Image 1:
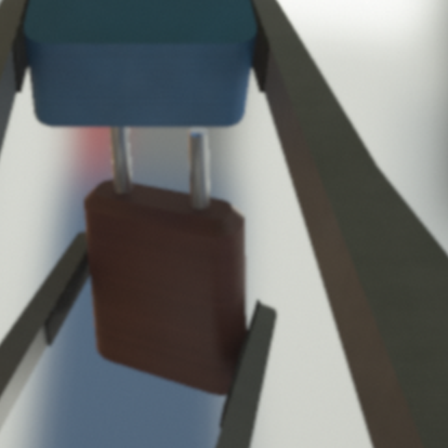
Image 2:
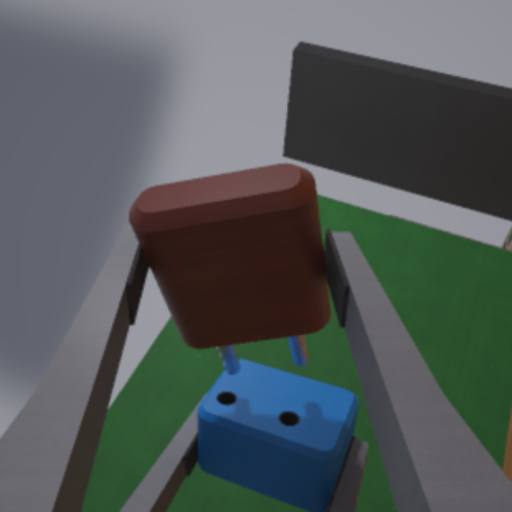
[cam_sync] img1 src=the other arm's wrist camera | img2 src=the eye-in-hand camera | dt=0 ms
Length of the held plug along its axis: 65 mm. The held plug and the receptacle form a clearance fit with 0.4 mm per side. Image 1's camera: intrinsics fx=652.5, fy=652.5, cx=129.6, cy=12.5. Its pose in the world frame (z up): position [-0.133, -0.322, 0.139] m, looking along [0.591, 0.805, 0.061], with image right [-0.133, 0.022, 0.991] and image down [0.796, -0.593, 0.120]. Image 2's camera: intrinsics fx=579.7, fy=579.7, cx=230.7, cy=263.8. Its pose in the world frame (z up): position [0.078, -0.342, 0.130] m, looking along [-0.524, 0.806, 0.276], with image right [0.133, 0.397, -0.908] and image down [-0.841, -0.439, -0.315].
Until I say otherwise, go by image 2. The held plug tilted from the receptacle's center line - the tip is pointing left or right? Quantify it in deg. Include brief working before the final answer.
Tip at (266, 364)
50 mm back along its center line: (231, 239)
If it were straight, that would be at (275, 197)
The difference has a component of 40.1 px left
At about 4.42 px/mm, that's 40.1 / 4.42 = 9.1 mm
Its back end leans asin(9.1 / 50) = 10° that way, so its tip points right
So: Right, 10°
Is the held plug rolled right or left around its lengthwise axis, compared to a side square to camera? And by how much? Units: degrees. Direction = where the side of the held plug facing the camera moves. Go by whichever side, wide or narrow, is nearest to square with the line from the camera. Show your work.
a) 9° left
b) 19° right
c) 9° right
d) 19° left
Across its tip, its midline runs from (226, 370) to (308, 359)
Square to the camera, that would run from (226, 375) to (307, 353)
So it's rolled about 9° left
So: a
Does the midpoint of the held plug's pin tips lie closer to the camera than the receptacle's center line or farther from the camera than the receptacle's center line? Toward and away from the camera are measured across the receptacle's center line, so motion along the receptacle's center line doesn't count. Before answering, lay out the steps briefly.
Image 2: tip at (266, 364), receptacle at (257, 408)
Image 1: tip at (156, 124), receptacle at (161, 100)
Let g be the gap along the axis, d the offset away from image 2's camera, and s the offset to the right in image 2
s ≈ 2.1 mm
In image 2 it looks 11.9 mm out along the axis: 0.73 g + 0.68 d - 0.01 s = 11.9
In image 1 it looks 5.2 mm out along the axis: 0.72 g - 0.67 d - 0.2 s = 5.2
Solving: g = 12.1 mm, d = 4.6 mm
So: Farther
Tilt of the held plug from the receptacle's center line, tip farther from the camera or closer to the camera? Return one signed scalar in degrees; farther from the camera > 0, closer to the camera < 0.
19
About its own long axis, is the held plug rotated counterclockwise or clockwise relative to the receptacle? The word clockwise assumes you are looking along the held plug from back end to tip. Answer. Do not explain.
Counterclockwise
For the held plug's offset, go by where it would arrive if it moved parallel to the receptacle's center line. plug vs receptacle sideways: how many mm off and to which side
2.1 mm, right
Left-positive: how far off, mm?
-2.1 mm
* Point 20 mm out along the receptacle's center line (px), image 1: (158, 165)
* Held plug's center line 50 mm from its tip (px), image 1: (167, 315)
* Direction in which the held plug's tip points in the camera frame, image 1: [-0.06, -0.96, -0.26]
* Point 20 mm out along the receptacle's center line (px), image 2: (259, 351)
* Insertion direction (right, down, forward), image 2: [-0.01, 0.88, 0.48]
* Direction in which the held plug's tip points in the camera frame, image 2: [0.20, 0.67, 0.72]
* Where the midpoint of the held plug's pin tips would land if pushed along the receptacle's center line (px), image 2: (265, 397)
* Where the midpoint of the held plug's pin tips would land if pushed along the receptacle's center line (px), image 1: (158, 83)
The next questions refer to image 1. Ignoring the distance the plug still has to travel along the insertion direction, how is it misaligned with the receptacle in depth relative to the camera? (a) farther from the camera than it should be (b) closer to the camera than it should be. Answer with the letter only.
a
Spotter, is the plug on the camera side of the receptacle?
No
